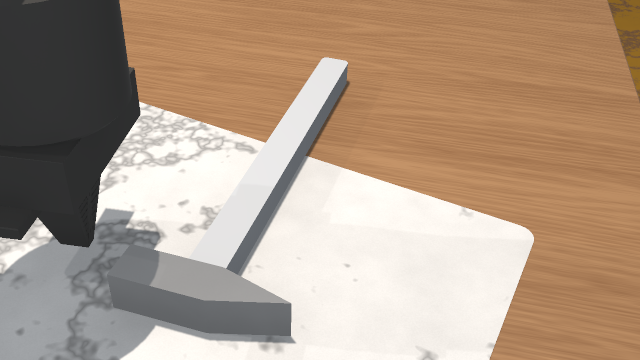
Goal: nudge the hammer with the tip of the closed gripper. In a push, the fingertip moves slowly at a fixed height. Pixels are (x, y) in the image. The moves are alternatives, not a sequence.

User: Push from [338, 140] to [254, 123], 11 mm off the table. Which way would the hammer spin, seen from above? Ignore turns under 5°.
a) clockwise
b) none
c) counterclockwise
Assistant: c

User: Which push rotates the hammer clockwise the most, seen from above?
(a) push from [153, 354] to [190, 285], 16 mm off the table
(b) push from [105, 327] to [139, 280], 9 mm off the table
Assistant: (b)

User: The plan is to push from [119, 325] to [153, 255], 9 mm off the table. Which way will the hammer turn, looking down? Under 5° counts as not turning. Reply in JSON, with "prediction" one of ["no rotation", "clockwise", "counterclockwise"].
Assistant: {"prediction": "clockwise"}

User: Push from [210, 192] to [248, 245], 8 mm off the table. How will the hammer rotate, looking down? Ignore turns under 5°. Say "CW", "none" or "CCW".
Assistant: CW

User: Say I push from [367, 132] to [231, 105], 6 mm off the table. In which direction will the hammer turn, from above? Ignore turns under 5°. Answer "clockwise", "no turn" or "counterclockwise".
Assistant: counterclockwise

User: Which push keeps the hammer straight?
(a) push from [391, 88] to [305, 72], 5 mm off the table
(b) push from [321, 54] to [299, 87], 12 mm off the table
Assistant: (b)
